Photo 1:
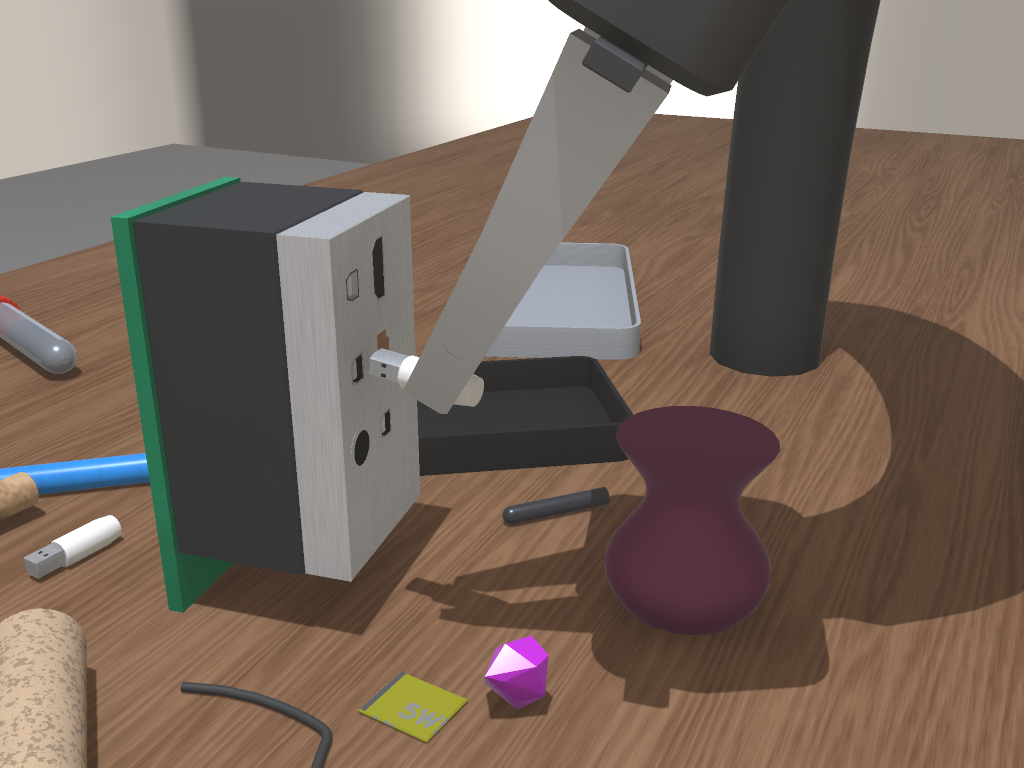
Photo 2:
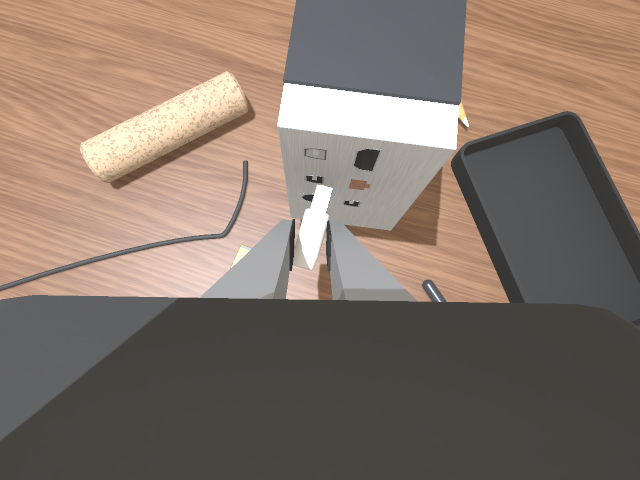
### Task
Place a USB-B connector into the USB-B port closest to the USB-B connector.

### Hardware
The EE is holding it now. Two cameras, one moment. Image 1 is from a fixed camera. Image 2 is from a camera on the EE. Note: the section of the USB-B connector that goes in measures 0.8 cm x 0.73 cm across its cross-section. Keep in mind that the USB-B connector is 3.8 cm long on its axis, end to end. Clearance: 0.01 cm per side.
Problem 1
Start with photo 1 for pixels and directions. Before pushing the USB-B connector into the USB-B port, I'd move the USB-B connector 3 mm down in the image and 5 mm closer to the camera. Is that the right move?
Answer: Not yet. Swing the USB-B connector's back end 8.4° up in the image and 5.4° farther from the camera, pivoting on its tip. Then make that move, and slide it straight in.
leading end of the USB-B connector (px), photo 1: [374, 362]
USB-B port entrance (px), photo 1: [357, 369]
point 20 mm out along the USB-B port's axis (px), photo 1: [414, 376]
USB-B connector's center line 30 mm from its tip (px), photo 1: [454, 385]
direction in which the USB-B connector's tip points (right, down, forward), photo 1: [-0.90, -0.25, 0.35]
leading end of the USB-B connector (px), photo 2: [324, 187]
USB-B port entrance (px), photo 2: [314, 179]
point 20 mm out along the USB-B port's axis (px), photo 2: [308, 220]
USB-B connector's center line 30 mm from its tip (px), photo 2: [307, 250]
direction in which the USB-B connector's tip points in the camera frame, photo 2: [0.27, -0.96, 0.12]
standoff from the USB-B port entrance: 4 mm
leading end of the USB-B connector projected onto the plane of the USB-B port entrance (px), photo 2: [325, 180]
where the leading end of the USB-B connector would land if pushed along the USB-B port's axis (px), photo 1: [364, 361]
